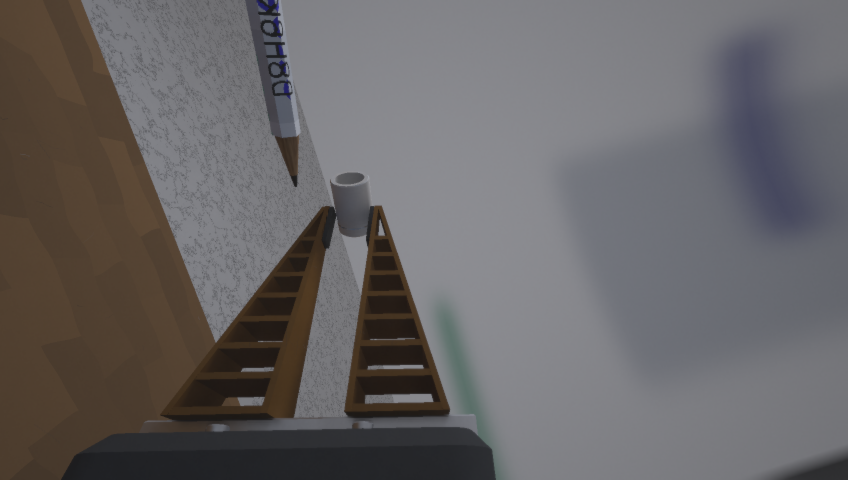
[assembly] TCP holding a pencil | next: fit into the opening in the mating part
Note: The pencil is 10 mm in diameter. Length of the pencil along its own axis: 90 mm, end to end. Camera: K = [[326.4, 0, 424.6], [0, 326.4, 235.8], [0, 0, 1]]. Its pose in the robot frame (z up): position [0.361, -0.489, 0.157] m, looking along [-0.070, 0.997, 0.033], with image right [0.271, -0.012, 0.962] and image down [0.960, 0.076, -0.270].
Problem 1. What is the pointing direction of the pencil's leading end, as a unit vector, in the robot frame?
[0.75, 0.61, -0.26]
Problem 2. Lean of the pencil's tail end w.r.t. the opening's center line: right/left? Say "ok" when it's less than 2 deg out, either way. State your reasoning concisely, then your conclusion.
Leading end at (295, 186)
50 mm back along its center line: (270, 42)
If it were straight, that would be at (258, 41)
The difference has a component of 11.8 px right
At about 3.4 px/mm, that's 11.8 / 3.4 = 3.5 mm
Its tail end leans asin(3.5 / 50) = 4° that way, so its leading end points left
Answer: Right
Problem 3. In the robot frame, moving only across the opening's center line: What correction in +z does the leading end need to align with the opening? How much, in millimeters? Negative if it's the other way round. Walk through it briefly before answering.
Move right ≈ 22.1 mm, along [0.06, 0.23, 0.97]
Move away from the camera ≈ 7.9 mm, along [-0.65, 0.75, -0.14]
z: 22.1 × 0.97 + 7.9 × -0.14 = 20.3 mm
Answer: 20.3
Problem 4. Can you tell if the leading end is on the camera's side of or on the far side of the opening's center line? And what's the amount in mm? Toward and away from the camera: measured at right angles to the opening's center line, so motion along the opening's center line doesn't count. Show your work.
Leading end at (295, 186), opening at (349, 178)
Gap along the axis ≈ 3.1 mm
Pushed straight in, it lands at (297, 193)
Its miss has a component of 7.7 px towards the camera
Scale that way ≈ 0.98 px/mm
Offset = 7.7 / 0.98 = 7.9 mm
Answer: Camera's side, 7.9 mm
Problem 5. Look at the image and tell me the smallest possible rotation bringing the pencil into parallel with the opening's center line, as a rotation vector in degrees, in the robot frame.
[3, -3, 0]
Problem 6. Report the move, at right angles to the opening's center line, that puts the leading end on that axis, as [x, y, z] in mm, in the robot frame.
[-3.9, 11.1, 20.3]
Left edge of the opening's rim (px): (334, 180)
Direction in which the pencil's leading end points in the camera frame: [-0.06, 0.83, 0.55]
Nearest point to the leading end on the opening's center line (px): (348, 171)
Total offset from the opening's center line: 23.5 mm
